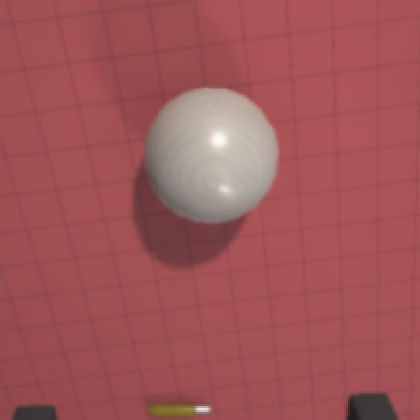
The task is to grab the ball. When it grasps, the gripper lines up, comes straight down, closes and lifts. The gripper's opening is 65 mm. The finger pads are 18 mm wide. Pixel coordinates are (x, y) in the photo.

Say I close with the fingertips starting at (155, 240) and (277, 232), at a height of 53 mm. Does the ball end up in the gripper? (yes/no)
no
